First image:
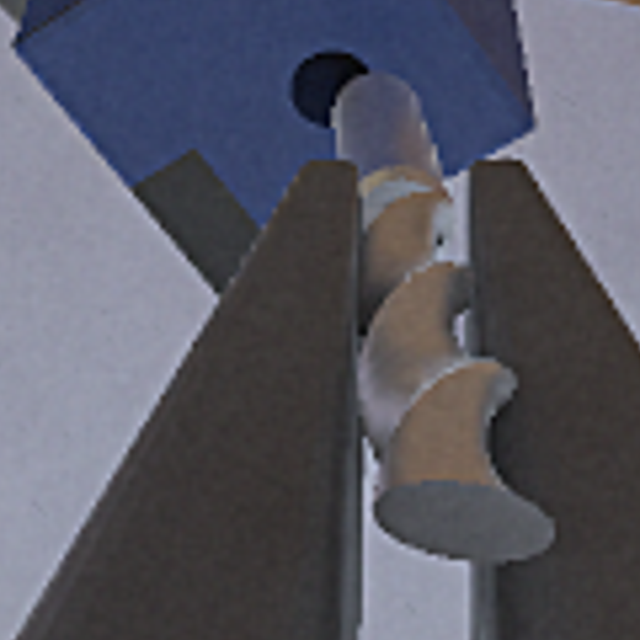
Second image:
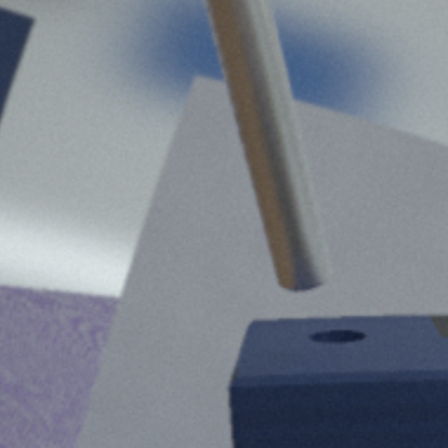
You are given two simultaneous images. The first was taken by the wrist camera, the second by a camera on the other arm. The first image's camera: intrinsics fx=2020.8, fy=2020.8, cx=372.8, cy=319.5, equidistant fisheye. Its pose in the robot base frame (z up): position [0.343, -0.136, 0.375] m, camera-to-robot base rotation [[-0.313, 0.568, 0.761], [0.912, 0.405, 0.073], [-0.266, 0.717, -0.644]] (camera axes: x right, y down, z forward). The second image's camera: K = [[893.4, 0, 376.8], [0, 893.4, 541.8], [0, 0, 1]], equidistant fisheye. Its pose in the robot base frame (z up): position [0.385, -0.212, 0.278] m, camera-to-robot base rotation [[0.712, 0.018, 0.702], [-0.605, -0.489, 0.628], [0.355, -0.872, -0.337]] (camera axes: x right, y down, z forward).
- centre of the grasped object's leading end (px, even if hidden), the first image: (376, 113)
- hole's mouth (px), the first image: (332, 89)
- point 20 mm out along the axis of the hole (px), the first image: (330, 219)
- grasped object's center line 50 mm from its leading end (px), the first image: (412, 277)
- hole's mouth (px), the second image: (337, 336)
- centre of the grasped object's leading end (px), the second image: (306, 281)
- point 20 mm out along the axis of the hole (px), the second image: (333, 162)
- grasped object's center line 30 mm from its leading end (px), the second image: (243, 26)
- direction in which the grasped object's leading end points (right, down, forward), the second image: [0.18, 0.74, 0.65]
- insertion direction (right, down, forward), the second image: [0.01, 0.90, 0.44]
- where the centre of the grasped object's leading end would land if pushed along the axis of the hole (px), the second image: (308, 335)
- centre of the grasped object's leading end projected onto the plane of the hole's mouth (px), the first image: (375, 76)
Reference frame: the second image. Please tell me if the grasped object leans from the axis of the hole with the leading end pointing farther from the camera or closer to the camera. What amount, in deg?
farther, 14°
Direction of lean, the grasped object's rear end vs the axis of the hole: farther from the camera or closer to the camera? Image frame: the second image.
closer
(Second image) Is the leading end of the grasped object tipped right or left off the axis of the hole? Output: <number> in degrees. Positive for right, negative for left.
11
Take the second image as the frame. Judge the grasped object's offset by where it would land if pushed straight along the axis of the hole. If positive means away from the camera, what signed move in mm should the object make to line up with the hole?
-0.9 mm
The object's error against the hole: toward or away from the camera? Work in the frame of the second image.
Away
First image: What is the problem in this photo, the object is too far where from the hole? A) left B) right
B
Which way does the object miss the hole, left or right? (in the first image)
right
